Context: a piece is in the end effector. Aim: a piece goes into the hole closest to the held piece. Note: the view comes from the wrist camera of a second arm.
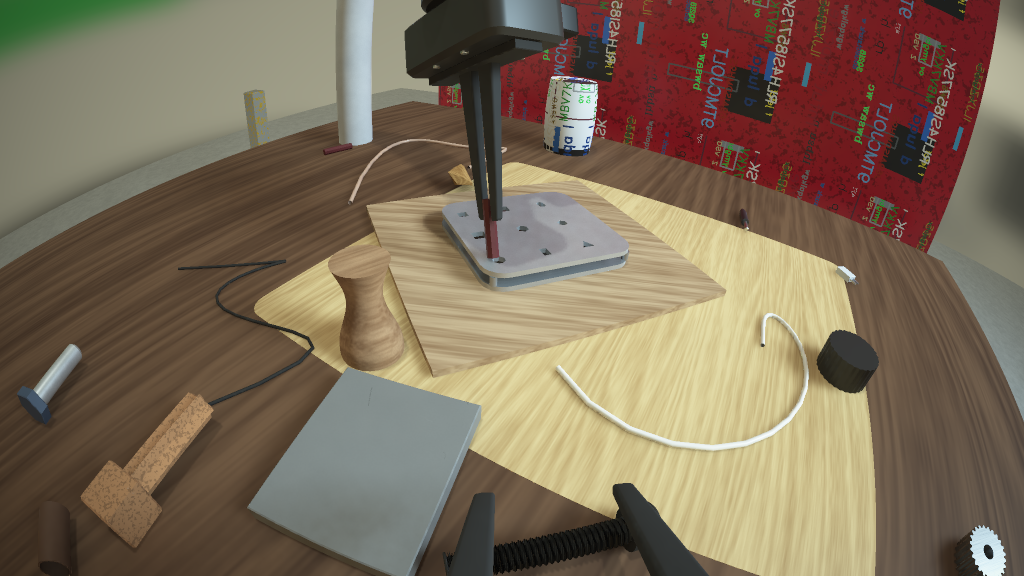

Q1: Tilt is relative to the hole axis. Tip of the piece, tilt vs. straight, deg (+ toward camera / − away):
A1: 20°

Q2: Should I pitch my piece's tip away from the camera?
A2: Yes.

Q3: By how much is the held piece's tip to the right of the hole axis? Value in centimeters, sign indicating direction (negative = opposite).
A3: -0.4

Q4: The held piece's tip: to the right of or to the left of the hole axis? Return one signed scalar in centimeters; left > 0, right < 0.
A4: 0.4

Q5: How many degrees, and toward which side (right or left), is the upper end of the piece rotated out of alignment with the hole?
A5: 8° to the left

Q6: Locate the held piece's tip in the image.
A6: [493, 257]

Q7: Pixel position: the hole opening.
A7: [499, 259]

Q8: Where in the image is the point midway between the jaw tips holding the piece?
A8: [490, 220]

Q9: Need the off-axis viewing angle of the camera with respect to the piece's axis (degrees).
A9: 79°

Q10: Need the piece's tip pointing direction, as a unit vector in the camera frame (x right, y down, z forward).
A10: [0.07, 0.96, 0.26]

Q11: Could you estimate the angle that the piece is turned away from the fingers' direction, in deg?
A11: 0°

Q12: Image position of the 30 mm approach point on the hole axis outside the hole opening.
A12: [501, 217]

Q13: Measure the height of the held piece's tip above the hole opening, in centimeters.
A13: 0.1 cm

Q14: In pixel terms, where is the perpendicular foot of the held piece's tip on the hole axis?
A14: [499, 257]

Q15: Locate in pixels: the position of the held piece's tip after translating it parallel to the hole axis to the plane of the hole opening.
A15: [493, 259]
